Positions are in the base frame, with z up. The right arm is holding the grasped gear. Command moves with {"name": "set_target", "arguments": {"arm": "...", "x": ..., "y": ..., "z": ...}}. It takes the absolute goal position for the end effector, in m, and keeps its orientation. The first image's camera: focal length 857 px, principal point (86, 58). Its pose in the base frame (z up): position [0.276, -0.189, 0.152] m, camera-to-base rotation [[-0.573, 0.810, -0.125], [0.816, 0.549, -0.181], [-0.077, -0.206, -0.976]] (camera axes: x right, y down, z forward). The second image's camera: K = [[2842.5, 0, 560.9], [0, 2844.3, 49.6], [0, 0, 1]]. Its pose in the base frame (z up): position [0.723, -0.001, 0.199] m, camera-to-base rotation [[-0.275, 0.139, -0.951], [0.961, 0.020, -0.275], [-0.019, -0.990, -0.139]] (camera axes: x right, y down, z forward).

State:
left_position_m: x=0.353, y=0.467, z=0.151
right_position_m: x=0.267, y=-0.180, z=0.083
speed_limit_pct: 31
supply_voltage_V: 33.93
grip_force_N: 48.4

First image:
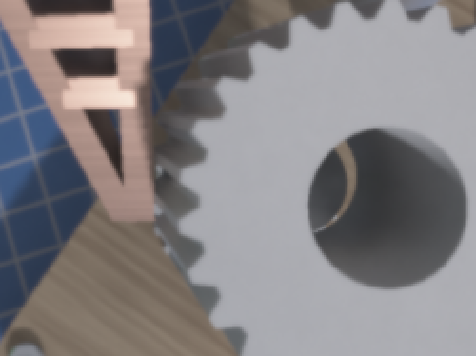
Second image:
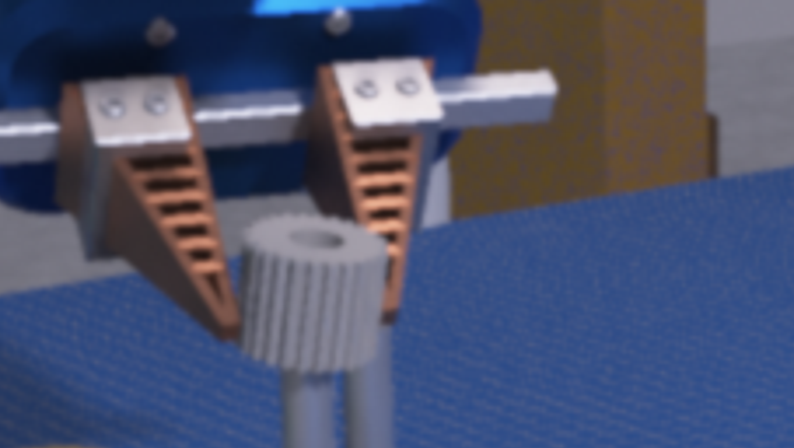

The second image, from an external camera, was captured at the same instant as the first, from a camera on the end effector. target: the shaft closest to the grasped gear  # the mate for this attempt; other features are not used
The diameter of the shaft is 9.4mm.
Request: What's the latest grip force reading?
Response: 48.4 N
